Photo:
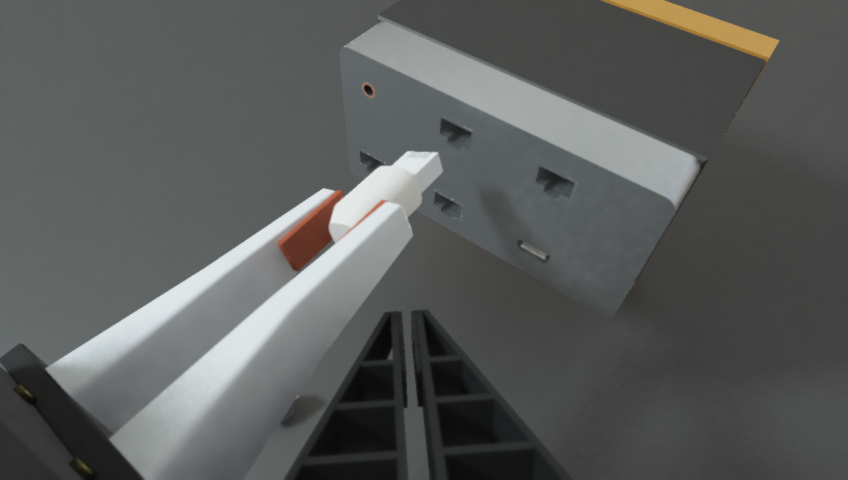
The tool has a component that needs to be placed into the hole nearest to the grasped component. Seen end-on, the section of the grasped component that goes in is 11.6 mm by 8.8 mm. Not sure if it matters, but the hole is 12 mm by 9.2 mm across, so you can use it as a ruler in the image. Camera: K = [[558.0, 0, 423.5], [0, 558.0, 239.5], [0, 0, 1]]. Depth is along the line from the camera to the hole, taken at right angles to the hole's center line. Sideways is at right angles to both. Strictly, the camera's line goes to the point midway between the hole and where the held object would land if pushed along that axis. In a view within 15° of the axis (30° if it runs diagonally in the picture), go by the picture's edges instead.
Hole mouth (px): (455, 133)
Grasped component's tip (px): (425, 161)
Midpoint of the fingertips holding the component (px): (368, 208)
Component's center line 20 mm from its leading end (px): (389, 195)
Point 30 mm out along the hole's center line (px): (400, 184)
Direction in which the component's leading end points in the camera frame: [0.52, -0.58, 0.62]
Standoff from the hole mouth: 18 mm
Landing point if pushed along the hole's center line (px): (456, 131)
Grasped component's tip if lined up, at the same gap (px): (424, 162)
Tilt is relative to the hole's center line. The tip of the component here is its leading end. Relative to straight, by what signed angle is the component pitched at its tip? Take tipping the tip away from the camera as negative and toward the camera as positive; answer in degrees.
-7°
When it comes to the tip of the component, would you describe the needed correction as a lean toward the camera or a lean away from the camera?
Toward
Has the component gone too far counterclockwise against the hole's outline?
Yes
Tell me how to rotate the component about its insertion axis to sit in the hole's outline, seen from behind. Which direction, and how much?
Clockwise, 24 degrees
